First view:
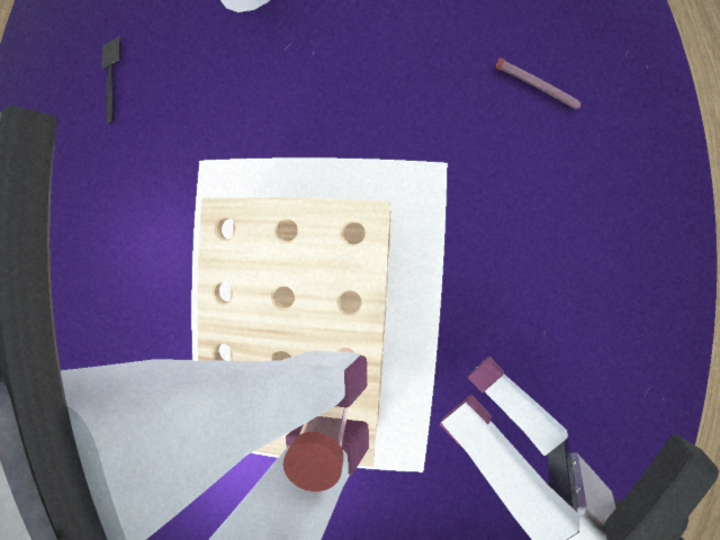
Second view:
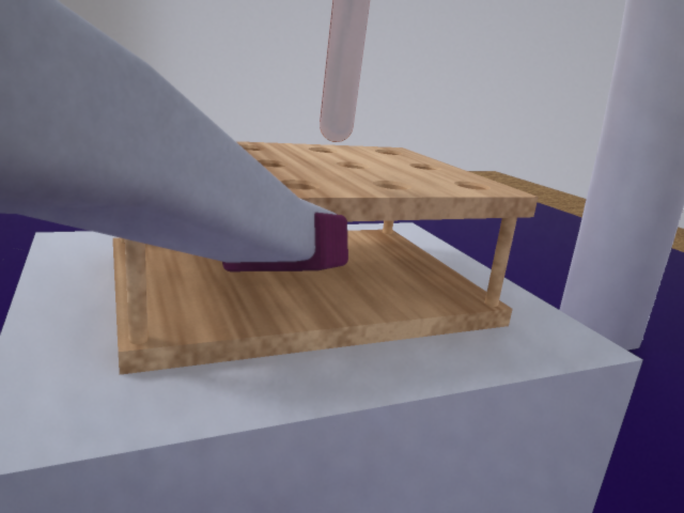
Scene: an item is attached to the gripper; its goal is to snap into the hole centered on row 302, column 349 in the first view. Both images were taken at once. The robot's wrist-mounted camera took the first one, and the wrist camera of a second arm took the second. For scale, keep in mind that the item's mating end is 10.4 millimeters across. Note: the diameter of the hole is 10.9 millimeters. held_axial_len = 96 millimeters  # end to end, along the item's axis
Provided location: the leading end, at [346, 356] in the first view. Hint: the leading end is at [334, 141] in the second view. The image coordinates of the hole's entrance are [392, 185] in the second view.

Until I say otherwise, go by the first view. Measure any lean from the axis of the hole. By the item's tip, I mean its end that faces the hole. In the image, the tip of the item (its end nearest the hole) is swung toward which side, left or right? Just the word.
left

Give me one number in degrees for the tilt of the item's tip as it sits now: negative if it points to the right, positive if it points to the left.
+3°

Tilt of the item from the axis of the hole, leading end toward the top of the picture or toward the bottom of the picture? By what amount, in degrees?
0°

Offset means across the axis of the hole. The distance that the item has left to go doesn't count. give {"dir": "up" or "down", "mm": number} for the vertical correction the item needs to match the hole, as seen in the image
{"dir": "up", "mm": 22.6}
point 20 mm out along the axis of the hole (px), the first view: [344, 307]
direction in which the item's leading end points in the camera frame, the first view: [0.04, -0.03, 1.00]
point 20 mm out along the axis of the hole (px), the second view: [400, 123]
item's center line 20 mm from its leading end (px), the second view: [342, 73]
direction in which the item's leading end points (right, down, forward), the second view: [-0.13, 0.91, 0.38]
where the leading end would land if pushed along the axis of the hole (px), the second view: [330, 185]
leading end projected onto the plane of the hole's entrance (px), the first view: [349, 348]

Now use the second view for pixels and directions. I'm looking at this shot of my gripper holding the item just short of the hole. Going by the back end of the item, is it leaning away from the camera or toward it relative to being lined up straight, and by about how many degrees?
Toward the camera, 3°

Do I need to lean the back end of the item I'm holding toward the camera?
No.

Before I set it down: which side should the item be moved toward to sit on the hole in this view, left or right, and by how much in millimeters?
Right, 19.8 millimeters

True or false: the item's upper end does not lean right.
false

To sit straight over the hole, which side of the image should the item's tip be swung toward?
Right
